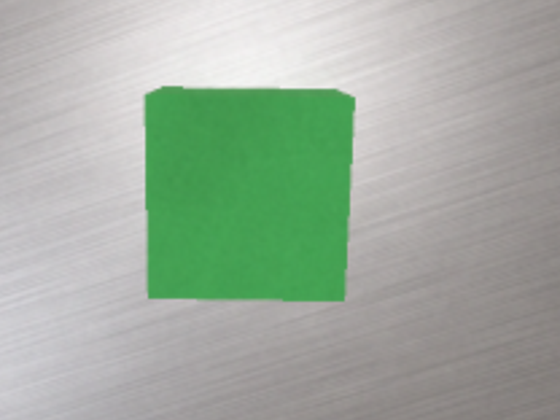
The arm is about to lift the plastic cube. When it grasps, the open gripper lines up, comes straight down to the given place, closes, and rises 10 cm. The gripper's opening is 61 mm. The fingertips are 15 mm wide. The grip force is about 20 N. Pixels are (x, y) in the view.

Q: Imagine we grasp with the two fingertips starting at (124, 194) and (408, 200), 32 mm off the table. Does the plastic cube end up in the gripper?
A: Yes.
